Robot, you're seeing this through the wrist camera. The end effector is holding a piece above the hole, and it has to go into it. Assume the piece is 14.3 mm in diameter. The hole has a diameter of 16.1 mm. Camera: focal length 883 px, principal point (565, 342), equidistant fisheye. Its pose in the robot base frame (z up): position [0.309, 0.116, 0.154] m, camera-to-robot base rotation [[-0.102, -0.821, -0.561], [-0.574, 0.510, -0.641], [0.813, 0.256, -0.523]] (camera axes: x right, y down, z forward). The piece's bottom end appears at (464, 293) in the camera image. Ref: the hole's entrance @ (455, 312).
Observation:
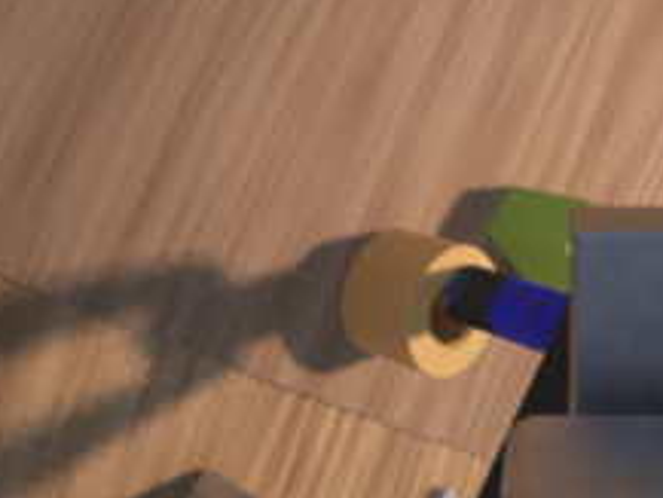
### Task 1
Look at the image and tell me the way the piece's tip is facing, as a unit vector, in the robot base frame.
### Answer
[0.01, -0.03, -1.00]

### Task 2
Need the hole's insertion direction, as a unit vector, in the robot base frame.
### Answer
[0.00, 0.00, -1.00]

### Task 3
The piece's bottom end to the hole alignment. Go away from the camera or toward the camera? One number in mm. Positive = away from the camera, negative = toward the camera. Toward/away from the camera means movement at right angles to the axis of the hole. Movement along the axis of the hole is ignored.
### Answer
-0.7

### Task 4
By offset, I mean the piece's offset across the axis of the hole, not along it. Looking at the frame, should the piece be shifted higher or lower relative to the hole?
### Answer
Lower

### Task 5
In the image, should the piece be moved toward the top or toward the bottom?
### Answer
Bottom

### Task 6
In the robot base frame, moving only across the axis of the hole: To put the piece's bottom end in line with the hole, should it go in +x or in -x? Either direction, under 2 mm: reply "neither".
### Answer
-x

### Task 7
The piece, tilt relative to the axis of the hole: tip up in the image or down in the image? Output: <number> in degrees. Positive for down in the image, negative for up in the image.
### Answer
-1.4
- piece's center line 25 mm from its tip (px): (547, 321)
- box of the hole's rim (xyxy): [432, 279, 477, 345]
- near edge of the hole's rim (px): (434, 306)
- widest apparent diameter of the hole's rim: 68 px
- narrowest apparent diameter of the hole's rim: 42 px
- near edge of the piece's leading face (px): (446, 287)
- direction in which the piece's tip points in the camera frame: [-0.80, -0.28, 0.54]
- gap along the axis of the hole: 0.3 mm
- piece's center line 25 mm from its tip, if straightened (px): (549, 318)
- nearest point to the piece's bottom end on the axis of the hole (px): (456, 313)
